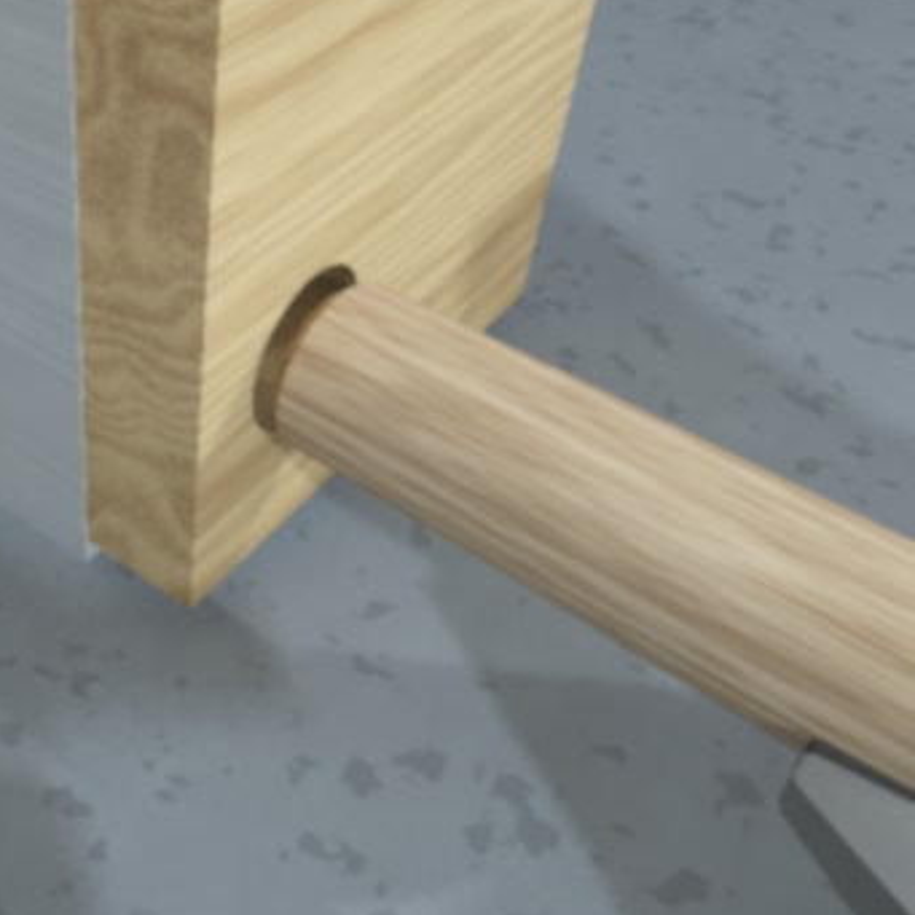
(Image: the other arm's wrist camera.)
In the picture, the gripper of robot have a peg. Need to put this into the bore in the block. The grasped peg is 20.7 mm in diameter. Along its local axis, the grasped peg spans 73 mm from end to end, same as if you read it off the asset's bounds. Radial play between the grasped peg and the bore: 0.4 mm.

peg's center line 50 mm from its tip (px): [771, 601]

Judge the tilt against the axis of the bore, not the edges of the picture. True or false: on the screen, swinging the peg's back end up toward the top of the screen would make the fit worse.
False
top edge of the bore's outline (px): [349, 266]

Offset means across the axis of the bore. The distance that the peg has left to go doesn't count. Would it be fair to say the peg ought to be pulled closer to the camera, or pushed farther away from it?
pushed
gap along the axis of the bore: 3 mm
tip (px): [320, 357]
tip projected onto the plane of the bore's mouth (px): [301, 348]
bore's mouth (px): [306, 349]
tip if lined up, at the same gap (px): [325, 358]

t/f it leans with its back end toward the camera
true

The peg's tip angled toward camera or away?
away
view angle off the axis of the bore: 67°
